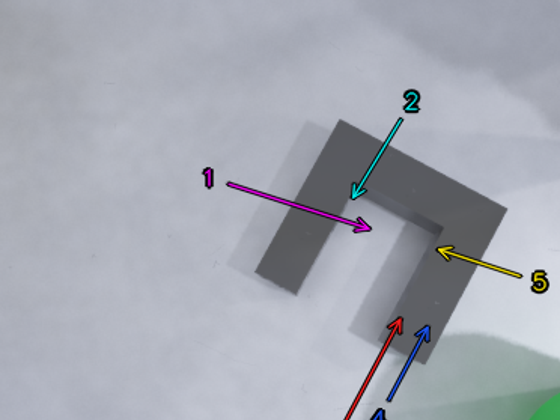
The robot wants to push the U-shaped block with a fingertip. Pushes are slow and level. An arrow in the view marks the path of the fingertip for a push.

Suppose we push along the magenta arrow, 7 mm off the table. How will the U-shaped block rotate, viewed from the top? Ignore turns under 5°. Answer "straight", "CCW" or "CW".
straight
